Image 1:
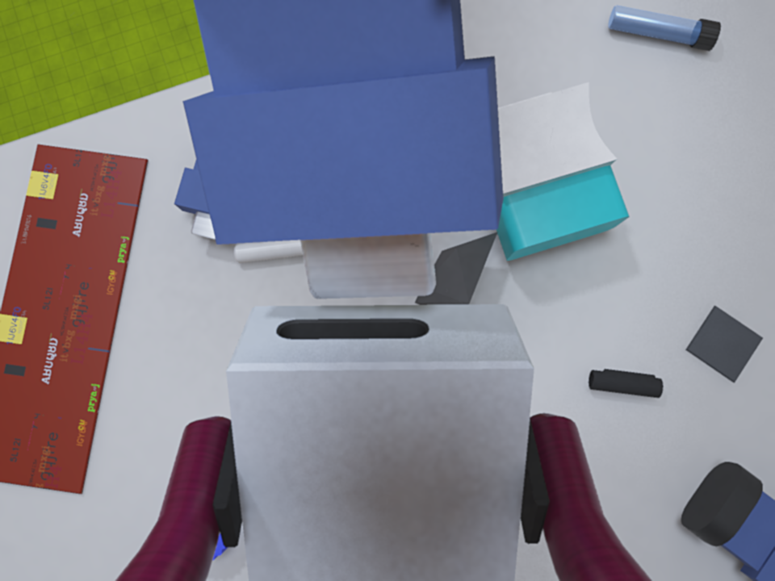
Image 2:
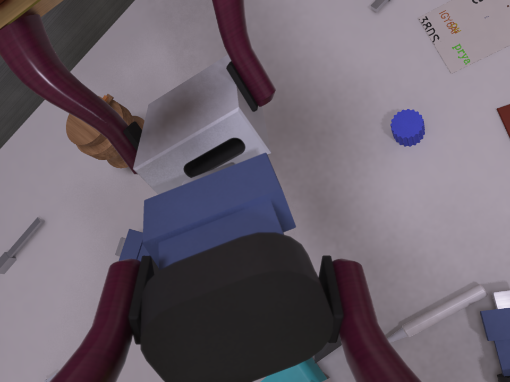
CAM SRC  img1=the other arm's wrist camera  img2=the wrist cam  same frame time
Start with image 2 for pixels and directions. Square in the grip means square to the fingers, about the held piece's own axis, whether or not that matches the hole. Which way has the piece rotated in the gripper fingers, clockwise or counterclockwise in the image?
Counterclockwise

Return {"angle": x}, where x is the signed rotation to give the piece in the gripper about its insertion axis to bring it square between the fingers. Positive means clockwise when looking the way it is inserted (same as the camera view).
{"angle": 20}

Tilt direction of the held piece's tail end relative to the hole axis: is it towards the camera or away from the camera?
towards

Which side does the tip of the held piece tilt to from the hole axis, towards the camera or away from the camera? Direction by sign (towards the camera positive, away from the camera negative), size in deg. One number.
-4

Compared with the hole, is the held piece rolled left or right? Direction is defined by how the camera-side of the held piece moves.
right

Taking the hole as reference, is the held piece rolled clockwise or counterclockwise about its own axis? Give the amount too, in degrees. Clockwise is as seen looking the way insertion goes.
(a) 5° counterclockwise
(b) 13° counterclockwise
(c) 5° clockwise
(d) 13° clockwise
d

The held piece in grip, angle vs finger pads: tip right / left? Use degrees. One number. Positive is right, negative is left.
-9

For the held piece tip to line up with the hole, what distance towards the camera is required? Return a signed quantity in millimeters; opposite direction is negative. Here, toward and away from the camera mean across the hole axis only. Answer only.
+3.2

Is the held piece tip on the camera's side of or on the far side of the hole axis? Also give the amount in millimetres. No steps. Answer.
3.2 mm to the far side

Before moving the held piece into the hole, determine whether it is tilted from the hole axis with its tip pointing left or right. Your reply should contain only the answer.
left

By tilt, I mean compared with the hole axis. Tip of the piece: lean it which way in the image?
Right
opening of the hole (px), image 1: [352, 328]
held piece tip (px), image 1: [372, 292]
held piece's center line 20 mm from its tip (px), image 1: [353, 159]
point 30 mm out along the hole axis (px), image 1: [347, 123]
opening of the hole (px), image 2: [214, 158]
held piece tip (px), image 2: [209, 175]
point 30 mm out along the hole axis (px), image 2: [214, 218]
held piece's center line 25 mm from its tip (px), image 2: [218, 221]
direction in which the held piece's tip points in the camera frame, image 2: [-0.18, -0.55, 0.82]
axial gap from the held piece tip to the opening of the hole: 4.9 mm
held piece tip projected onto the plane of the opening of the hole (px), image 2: [209, 166]
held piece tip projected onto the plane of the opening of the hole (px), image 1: [372, 323]
